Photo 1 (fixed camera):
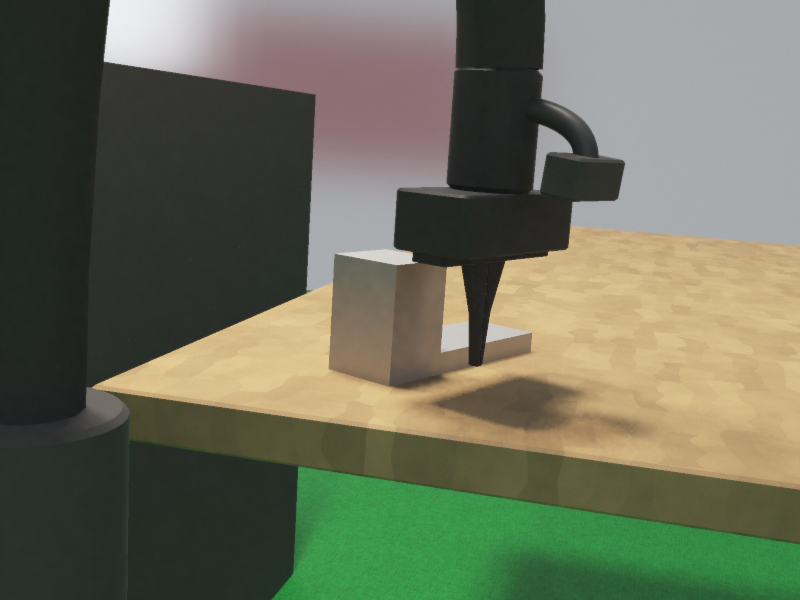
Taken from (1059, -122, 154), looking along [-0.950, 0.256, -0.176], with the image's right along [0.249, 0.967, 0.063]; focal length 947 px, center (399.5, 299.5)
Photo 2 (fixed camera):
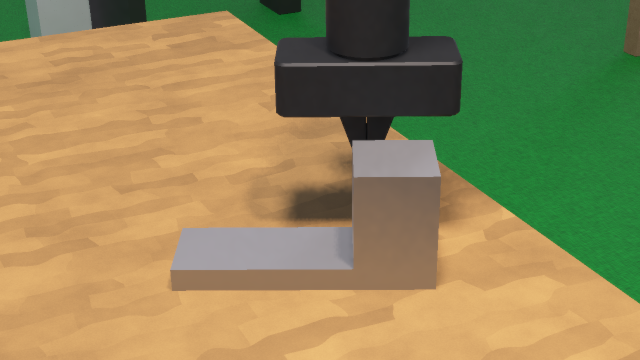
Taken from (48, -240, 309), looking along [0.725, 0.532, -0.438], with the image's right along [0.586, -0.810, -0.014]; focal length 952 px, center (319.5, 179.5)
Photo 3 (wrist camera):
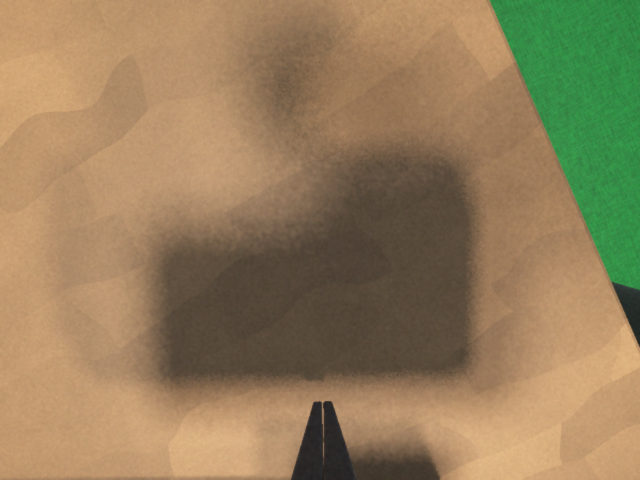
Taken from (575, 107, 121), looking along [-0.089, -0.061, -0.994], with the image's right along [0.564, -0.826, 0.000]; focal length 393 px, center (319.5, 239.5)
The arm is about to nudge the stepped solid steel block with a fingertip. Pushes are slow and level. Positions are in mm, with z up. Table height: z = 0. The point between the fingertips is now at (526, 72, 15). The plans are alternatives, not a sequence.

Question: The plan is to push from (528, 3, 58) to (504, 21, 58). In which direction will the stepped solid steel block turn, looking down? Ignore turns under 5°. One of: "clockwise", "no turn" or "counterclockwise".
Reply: no turn

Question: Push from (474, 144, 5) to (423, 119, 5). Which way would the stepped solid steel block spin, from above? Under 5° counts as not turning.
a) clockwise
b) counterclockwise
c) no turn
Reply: b

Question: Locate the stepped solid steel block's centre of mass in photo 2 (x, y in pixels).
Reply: (354, 227)

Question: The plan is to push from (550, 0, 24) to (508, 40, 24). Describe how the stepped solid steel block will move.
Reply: It slides along with almost no turn.

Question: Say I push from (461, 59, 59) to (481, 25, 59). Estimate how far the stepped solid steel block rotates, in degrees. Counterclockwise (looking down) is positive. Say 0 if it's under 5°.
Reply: 0

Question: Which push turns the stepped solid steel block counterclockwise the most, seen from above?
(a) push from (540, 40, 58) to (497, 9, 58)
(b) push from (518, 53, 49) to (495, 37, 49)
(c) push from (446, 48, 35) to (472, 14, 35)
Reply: (c)
